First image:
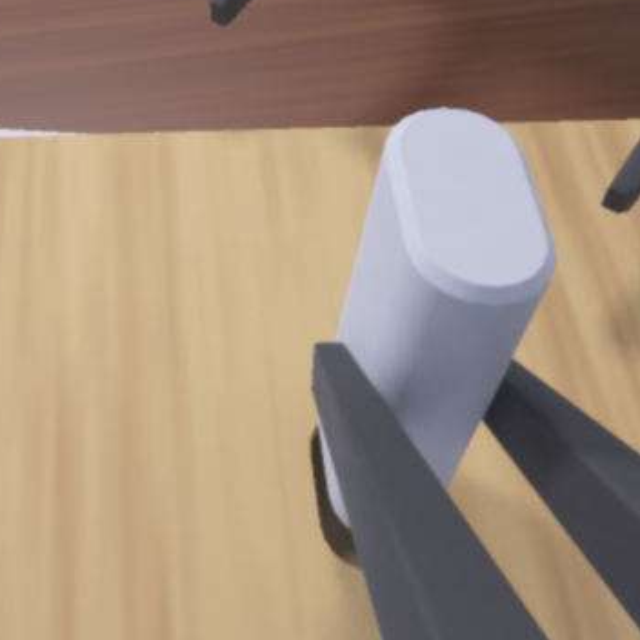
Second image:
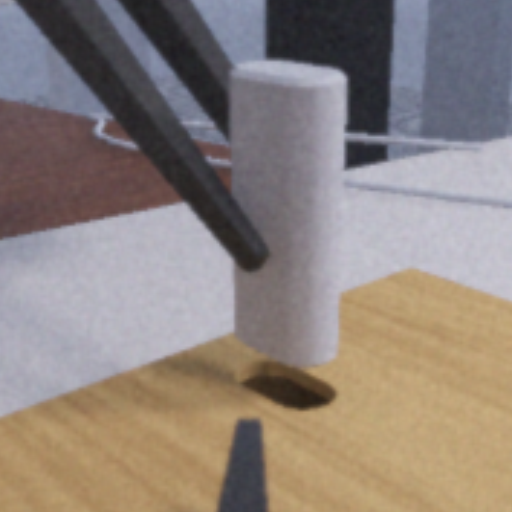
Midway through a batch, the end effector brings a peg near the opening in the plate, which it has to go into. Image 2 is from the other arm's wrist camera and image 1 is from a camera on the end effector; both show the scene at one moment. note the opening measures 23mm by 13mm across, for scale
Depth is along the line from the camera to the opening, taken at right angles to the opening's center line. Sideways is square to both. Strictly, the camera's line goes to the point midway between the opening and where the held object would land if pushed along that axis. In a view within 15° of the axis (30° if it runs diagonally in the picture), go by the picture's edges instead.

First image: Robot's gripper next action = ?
It's lined up and straight, so slide it straight in.

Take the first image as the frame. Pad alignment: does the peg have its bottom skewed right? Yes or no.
Yes
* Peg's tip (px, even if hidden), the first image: (373, 459)
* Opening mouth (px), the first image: (364, 486)
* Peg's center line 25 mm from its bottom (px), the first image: (412, 352)
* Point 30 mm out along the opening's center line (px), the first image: (407, 367)
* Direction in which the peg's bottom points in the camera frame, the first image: [0.04, 0.63, 0.78]
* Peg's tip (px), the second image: (284, 346)
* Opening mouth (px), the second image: (284, 383)
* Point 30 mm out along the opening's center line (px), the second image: (285, 237)
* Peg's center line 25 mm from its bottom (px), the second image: (285, 221)
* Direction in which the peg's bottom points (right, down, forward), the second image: [0.02, 0.91, 0.42]
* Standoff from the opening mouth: 8 mm
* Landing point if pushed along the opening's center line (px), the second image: (284, 383)
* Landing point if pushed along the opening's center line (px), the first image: (363, 487)
